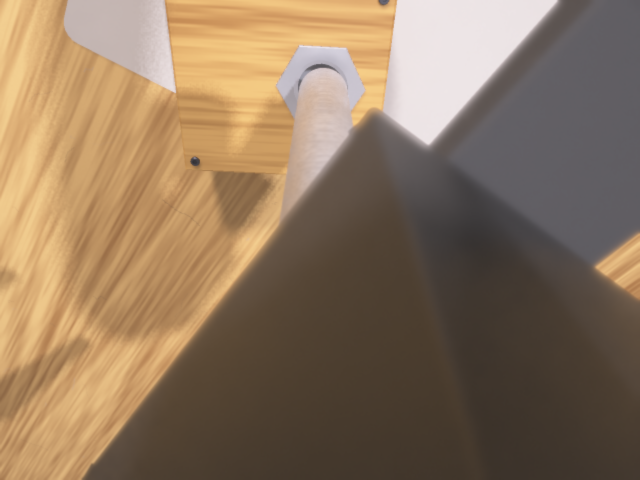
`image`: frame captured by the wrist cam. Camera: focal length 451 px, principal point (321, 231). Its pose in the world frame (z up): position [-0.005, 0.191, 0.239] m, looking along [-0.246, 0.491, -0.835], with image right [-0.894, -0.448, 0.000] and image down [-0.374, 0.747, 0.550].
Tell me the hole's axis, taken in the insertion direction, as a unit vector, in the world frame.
[0.00, 0.00, -1.00]
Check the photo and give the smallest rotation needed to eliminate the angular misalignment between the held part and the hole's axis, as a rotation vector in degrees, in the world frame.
[0, 0, 0]
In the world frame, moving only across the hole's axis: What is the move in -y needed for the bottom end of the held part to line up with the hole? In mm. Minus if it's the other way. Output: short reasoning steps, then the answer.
Move right ≈ -1.1 mm, along [-0.89, -0.45, 0.00]
Move away from the camera ≈ 1.9 mm, along [-0.45, 0.89, 0.00]
y: -1.1 × -0.45 + 1.9 × 0.89 = 2.2 mm
So: -2.2
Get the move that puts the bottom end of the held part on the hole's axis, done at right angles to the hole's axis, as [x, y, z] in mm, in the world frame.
[0.1, 2.2, 0.0]
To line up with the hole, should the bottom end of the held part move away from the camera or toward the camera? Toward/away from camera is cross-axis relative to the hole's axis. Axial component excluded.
away
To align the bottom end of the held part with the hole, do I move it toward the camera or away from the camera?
away
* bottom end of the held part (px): (323, 92)
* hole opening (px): (320, 88)
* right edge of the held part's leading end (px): (347, 92)
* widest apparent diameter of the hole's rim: 46 px
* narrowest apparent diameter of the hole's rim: 46 px
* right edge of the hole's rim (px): (343, 88)
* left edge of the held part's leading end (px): (299, 93)
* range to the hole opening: 20.4 cm
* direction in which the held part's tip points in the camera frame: [0.00, -0.55, 0.84]
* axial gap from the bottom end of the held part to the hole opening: 13.0 mm
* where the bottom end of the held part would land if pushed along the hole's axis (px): (323, 84)
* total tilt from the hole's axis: 0°
